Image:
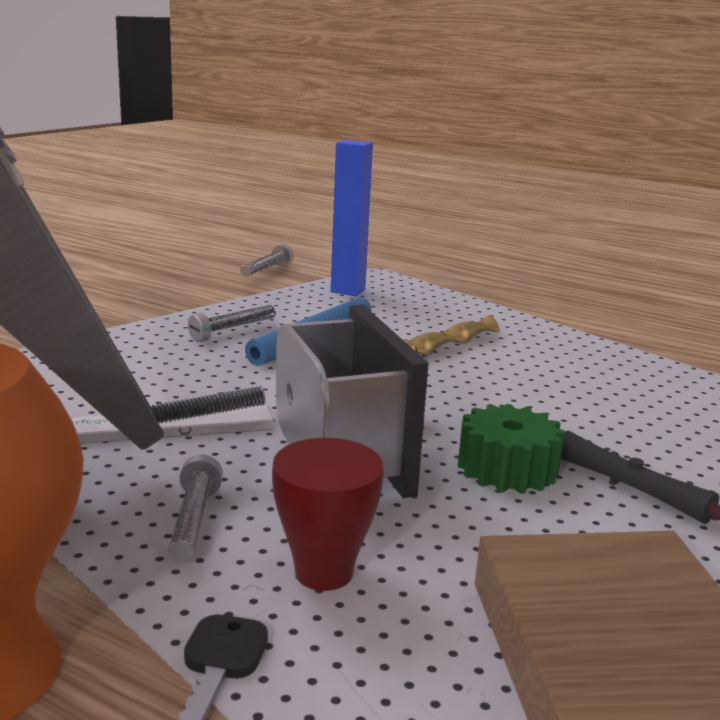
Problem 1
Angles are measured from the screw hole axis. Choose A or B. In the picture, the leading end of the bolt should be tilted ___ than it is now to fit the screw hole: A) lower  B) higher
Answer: A
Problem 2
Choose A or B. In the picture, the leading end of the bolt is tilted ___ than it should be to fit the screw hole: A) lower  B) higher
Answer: B
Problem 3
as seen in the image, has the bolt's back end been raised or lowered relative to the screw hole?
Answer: it's been lowered.
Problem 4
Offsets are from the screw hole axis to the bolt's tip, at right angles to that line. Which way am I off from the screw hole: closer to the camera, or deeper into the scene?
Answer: Closer to the camera.
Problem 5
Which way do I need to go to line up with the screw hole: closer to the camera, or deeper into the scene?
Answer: Deeper into the scene.
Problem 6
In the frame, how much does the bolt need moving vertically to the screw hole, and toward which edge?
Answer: 0.7 mm, toward the bottom edge
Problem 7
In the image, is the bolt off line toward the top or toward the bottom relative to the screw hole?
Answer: Toward the top
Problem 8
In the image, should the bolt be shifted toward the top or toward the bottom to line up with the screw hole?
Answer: Toward the bottom
